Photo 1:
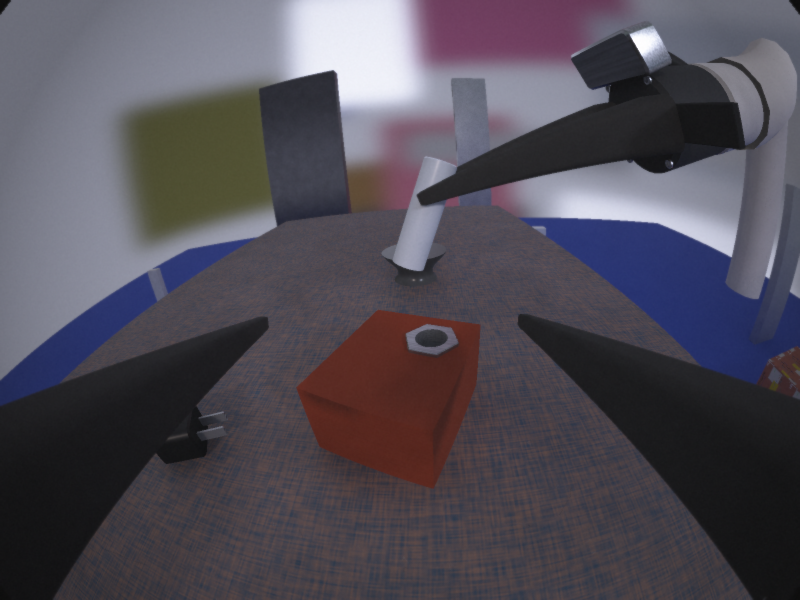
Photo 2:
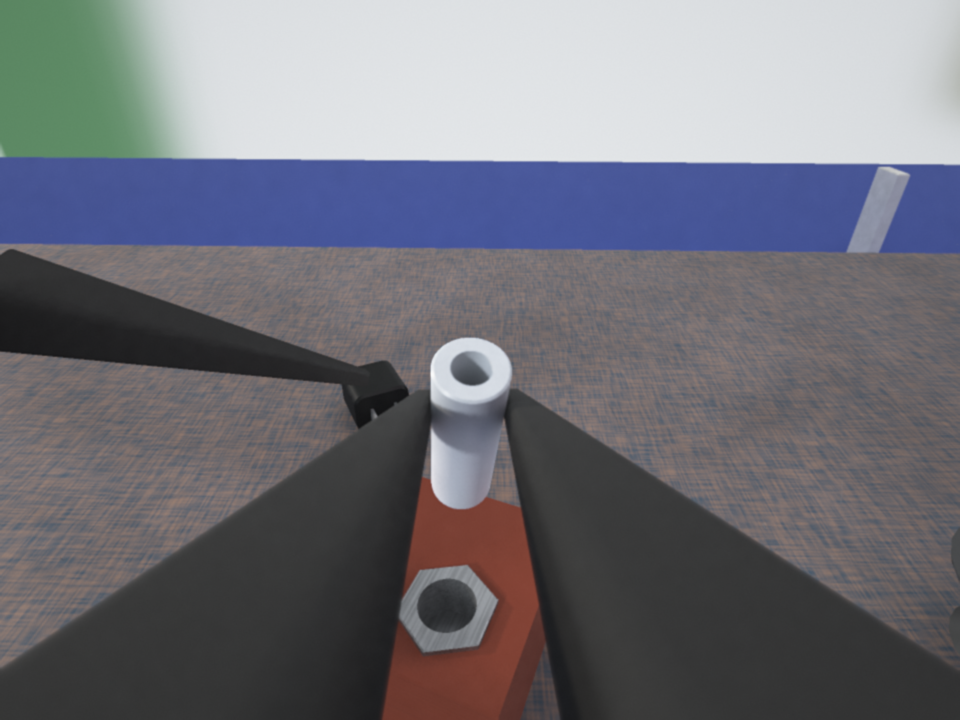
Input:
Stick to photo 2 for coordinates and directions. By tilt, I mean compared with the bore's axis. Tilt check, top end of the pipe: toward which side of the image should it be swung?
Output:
Left

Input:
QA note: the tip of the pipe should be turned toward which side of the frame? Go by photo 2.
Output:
Right

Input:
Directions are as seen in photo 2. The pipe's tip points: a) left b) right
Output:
a

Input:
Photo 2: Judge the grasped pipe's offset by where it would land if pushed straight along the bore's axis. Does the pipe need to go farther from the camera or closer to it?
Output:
Closer to the camera, by 9 mm.

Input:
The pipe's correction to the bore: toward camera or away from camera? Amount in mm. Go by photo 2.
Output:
Toward camera, 9 mm.

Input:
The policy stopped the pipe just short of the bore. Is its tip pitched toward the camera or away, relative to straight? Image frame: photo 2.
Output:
Its tip is pitched away from the camera.

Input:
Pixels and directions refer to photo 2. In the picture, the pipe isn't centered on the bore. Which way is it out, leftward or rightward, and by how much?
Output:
Rightward, 5 mm

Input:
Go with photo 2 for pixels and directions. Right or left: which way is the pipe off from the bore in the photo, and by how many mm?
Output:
Right, 5 mm
